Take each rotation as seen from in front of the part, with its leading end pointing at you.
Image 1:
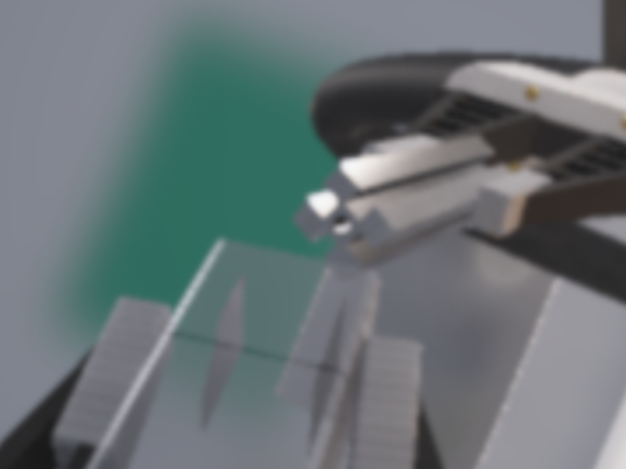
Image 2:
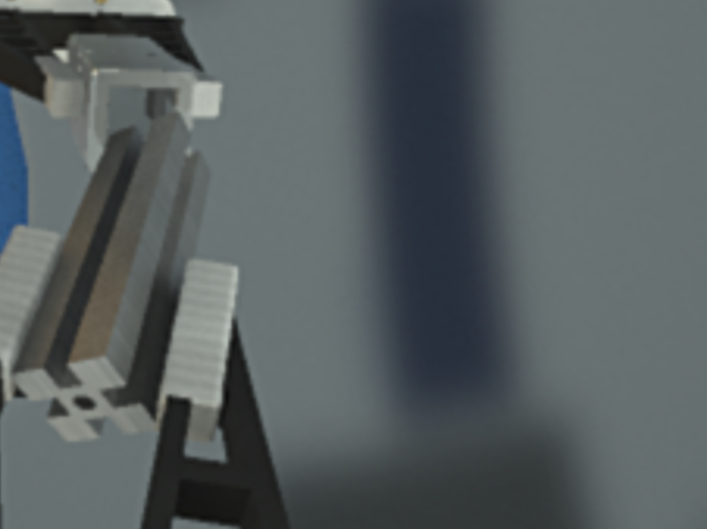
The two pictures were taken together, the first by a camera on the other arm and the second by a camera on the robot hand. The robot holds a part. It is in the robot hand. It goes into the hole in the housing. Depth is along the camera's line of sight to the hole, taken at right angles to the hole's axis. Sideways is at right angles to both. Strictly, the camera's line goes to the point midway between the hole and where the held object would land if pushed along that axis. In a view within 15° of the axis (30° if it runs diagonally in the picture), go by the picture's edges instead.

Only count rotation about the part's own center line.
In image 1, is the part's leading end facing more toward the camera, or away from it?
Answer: Toward

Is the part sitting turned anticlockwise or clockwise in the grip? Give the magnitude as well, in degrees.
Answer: Clockwise, 31 degrees
